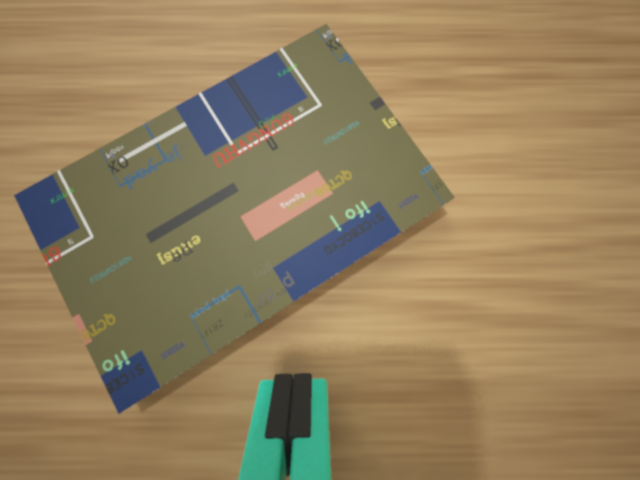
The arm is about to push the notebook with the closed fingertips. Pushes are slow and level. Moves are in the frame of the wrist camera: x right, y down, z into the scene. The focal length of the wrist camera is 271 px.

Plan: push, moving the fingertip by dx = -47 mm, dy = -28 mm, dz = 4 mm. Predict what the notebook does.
It slides, and turns clockwise by about 20° (seen from above).

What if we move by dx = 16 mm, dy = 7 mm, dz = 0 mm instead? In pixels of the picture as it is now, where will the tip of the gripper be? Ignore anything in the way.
(337, 410)
